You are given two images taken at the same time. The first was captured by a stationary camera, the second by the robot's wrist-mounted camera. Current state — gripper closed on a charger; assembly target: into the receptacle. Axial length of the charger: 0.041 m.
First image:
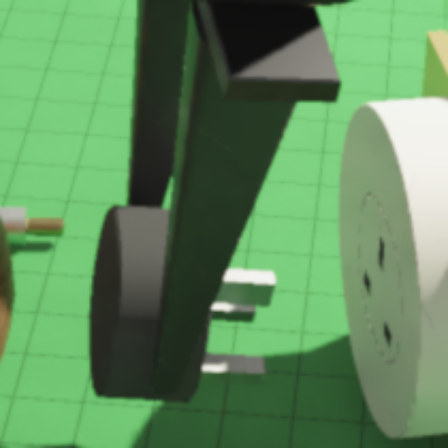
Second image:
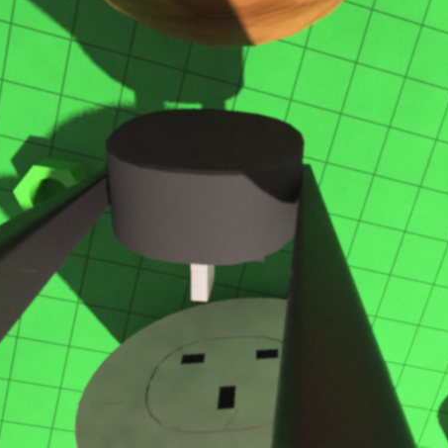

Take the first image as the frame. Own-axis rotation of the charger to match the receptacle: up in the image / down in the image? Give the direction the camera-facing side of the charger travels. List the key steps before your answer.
Across its leading end, its midline runs from (257, 345) to (275, 278)
Matched to the receptacle, that would run from (258, 348) to (275, 274)
So it's rolled about 7° down in the image
Final answer: Up
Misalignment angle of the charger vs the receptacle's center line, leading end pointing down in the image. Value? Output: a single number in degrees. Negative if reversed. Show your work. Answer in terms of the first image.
Leading end at (266, 312)
30 mm back along its center line: (147, 304)
If it were straight, that would be at (146, 323)
The difference has a component of 19.5 px up in the image
At about 4.08 px/mm, that's 19.5 / 4.08 = 4.8 mm
Its rear end leans asin(4.8 / 30) = 9° that way, so its leading end points down in the image
Final answer: 9
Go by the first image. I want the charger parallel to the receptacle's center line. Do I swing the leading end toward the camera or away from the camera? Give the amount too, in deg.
2 degrees toward
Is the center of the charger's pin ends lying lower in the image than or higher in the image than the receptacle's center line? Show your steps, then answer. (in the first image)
Leading end at (266, 312), receptacle at (379, 277)
Gap along the axis ≈ 29.8 mm
Pushed straight in, it lands at (382, 300)
Its miss has a component of 23.2 px down in the image
Scale that way ≈ 3.97 px/mm
Offset = 23.2 / 3.97 = 5.8 mm
Final answer: Lower
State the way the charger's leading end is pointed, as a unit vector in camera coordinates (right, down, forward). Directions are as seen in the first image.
[0.96, 0.09, 0.27]
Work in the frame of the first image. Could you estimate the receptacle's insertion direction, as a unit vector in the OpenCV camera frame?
[0.97, -0.07, 0.24]
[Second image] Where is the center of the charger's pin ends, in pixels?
(209, 274)
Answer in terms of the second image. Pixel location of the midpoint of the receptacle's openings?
(228, 377)
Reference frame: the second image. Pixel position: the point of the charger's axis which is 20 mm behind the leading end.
(209, 210)
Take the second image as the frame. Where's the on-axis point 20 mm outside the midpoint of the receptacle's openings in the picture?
(225, 314)
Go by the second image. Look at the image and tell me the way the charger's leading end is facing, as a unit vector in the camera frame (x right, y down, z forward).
[-0.08, 0.93, 0.36]
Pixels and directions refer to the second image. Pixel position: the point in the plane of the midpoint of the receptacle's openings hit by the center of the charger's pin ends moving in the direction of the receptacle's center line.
(214, 369)
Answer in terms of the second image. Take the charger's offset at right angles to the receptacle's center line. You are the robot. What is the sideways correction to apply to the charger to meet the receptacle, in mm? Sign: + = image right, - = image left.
+3.8 mm
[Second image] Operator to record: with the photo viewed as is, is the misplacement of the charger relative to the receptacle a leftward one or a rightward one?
Leftward
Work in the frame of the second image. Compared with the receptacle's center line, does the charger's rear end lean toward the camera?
Yes
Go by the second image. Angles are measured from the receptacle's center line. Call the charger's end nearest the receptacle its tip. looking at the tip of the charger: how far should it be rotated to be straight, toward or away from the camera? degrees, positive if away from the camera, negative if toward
-9°
